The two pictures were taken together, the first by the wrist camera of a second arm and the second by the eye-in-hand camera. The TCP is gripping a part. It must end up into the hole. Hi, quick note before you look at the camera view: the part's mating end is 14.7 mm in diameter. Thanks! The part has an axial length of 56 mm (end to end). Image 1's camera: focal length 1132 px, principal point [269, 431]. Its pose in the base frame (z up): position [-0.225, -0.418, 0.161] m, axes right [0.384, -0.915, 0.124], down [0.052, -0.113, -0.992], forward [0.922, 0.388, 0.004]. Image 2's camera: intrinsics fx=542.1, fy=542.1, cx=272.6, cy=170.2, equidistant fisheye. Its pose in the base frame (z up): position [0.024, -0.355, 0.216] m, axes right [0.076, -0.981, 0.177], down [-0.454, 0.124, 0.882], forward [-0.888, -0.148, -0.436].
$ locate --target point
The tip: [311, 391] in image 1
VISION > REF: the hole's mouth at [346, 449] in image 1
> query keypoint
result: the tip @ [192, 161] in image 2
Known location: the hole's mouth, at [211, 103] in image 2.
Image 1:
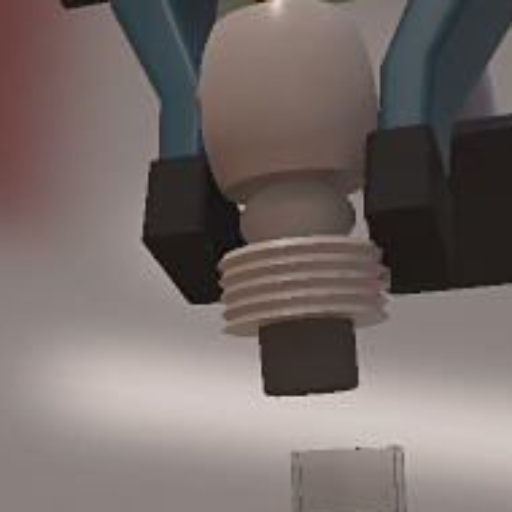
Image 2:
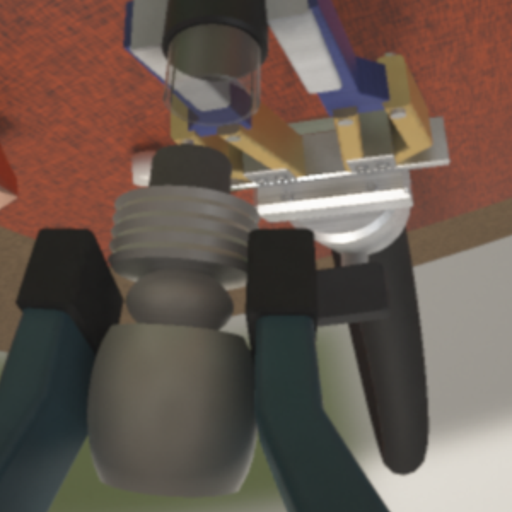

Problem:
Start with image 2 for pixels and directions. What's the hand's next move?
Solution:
Move the part 2.8 mm to the right and 6.0 mm nearer to the camera. Then push it straight in.
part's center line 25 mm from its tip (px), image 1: [298, 230]
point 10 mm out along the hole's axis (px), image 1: [343, 385]
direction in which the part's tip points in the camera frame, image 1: [0.08, 1.00, -0.04]
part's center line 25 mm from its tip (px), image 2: [180, 296]
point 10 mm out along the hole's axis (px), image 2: [208, 152]
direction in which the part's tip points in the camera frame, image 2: [0.03, -0.91, 0.42]
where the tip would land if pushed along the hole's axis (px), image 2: [195, 118]
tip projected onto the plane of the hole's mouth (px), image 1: [314, 450]
